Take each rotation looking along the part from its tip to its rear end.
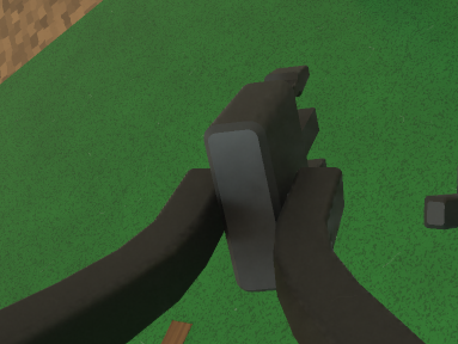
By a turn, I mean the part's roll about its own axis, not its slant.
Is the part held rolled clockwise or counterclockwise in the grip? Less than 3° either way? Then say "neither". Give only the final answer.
clockwise
